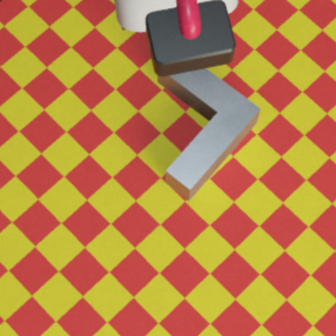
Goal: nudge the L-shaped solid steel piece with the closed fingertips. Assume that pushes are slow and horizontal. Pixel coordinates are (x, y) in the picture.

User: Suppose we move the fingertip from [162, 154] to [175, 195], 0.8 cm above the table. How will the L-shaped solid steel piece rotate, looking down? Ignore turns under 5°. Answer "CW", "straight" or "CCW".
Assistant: CCW

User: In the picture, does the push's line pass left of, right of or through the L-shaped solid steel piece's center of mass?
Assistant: Left of it

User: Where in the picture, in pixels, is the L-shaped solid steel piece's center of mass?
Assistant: [205, 121]

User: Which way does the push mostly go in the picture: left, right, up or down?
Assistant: down
